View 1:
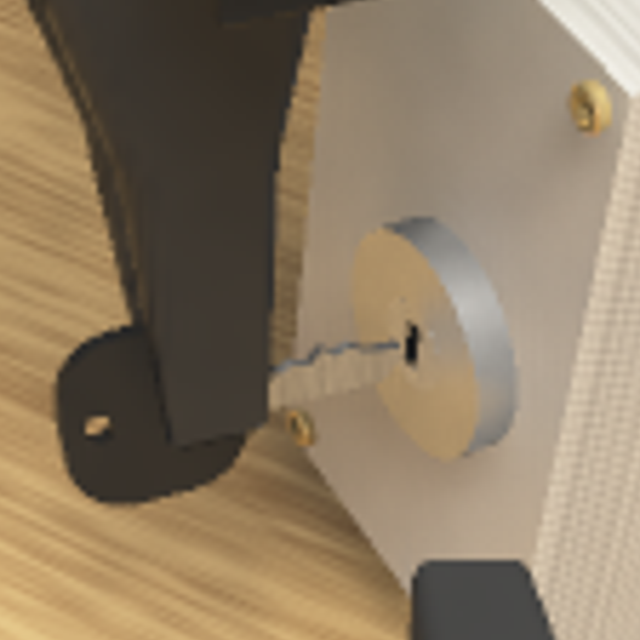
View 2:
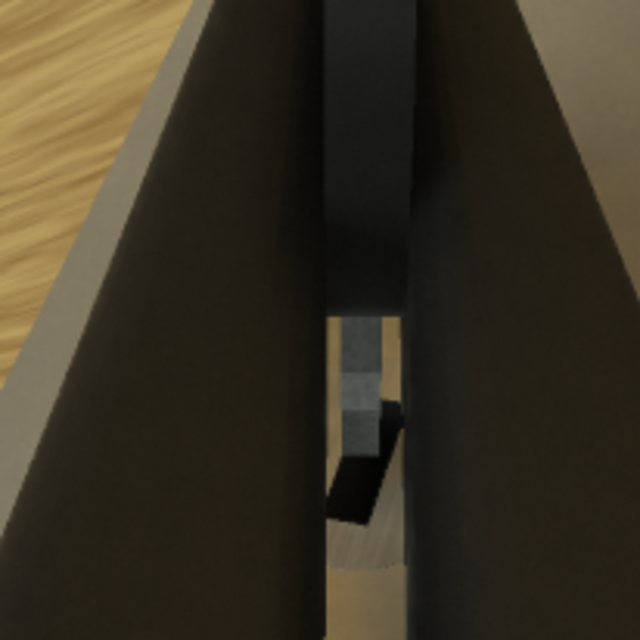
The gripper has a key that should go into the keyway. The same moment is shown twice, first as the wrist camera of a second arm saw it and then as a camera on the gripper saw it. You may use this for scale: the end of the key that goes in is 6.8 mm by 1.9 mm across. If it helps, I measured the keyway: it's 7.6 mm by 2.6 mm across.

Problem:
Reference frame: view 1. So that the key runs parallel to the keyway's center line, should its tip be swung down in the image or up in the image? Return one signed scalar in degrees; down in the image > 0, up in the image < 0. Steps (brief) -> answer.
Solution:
Tip at (398, 350)
30 mm back along its center line: (178, 404)
If it were straight, that would be at (193, 422)
The difference has a component of 21.9 px up in the image
At about 7.92 px/mm, that's 21.9 / 7.92 = 2.8 mm
Its tail end leans asin(2.8 / 30) = 5° that way, so its tip points down in the image
Answer: -5
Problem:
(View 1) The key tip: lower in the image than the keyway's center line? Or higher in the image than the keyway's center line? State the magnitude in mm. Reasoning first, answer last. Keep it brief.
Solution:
Tip at (398, 350), keyway at (412, 345)
Gap along the axis ≈ 2.0 mm
Pushed straight in, it lands at (412, 345)
Its miss has a component of 0.2 px down in the image
Scale that way ≈ 7.71 px/mm
Offset = 0.2 / 7.71 = 0.0 mm
Answer: 0.0 mm
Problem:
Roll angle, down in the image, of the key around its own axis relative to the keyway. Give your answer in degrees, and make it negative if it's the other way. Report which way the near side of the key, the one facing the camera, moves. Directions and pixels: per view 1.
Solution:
-18
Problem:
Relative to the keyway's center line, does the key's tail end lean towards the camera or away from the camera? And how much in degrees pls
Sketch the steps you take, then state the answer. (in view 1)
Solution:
If it were straight, the key would be seen about 65° from end-on
It's seen about 74° from end-on
Its tail end leans 74 - 65 = 9° away from the camera, so its tip points towards the camera
Answer: 9° away
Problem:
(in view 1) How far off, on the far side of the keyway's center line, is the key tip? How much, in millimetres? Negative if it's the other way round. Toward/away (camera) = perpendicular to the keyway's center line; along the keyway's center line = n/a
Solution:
0.0
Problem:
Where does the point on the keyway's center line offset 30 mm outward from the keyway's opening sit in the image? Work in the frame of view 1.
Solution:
(207, 417)
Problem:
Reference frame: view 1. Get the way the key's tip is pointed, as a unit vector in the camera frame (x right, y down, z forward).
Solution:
[0.95, -0.23, 0.20]
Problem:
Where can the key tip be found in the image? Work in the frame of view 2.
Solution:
(359, 438)
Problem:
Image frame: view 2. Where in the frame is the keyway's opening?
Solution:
(365, 459)
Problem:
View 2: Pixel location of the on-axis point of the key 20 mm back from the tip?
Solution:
(362, 187)
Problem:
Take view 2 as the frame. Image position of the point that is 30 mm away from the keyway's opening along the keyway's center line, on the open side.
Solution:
(248, 67)
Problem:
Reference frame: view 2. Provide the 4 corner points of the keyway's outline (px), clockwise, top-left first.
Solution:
(363, 395), (410, 403), (368, 527), (319, 517)
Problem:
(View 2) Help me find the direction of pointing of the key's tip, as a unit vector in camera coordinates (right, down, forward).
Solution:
[-0.02, 0.65, 0.76]
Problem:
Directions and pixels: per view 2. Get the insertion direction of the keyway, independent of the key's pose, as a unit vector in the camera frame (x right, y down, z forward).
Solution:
[0.15, 0.64, 0.75]
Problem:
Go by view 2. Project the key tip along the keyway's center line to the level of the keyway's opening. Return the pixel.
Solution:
(365, 459)
